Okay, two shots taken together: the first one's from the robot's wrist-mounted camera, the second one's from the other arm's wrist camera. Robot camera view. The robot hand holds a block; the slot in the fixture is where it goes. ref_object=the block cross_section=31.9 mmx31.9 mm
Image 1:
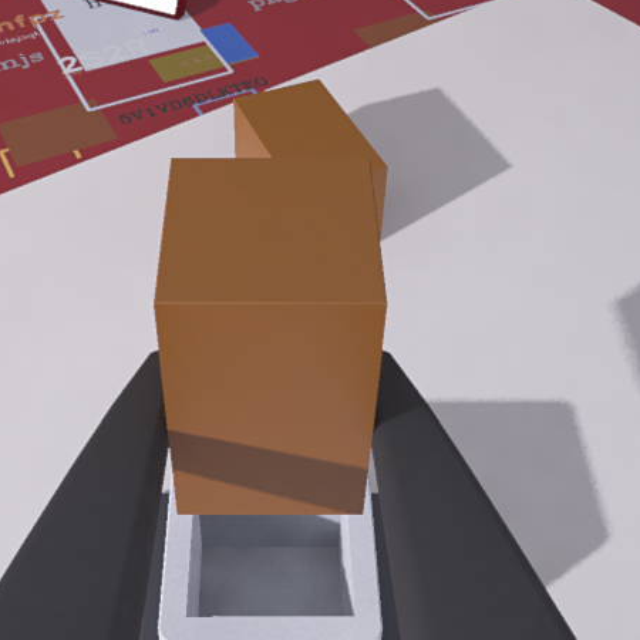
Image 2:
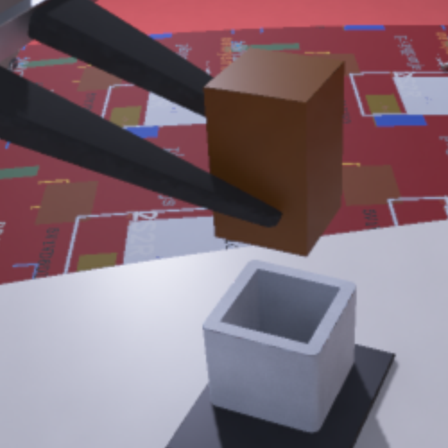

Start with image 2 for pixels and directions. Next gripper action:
It's lined up and straight, so slide it straight in.
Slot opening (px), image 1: (270, 539)
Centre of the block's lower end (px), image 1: (270, 438)
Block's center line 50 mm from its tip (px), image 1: (270, 239)
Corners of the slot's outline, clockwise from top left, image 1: (195, 471), (345, 471), (354, 616), (185, 616)
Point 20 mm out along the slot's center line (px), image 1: (270, 485)
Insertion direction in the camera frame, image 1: [0.00, 0.75, 0.66]
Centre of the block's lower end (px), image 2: (279, 221)
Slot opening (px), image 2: (281, 304)
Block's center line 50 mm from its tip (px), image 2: (276, 82)
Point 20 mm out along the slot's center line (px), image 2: (280, 258)
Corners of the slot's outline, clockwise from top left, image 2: (257, 268), (340, 287), (308, 344), (219, 321)
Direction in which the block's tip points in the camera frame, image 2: [-0.01, 0.76, 0.65]
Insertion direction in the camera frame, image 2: [-0.02, 0.76, 0.65]
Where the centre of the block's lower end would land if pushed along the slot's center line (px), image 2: (281, 304)
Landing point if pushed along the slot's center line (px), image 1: (270, 539)
